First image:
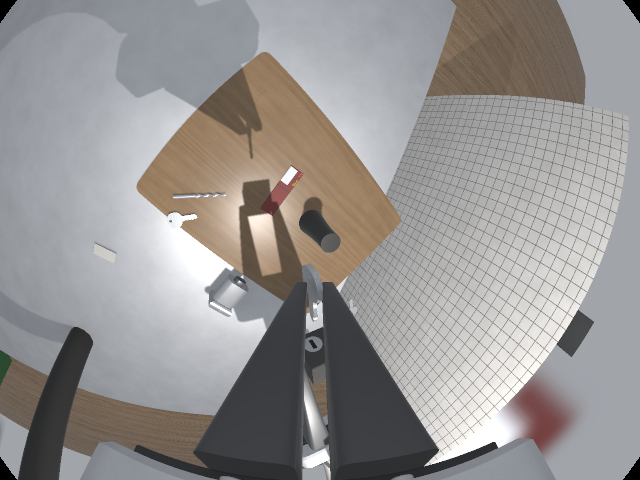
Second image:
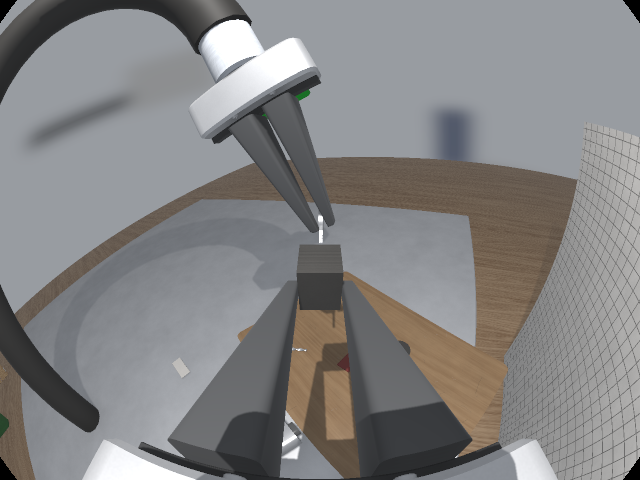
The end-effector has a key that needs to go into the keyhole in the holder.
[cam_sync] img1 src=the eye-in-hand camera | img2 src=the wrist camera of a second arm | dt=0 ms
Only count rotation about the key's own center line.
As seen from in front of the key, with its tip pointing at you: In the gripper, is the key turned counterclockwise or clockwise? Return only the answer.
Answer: clockwise
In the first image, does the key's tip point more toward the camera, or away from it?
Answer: away
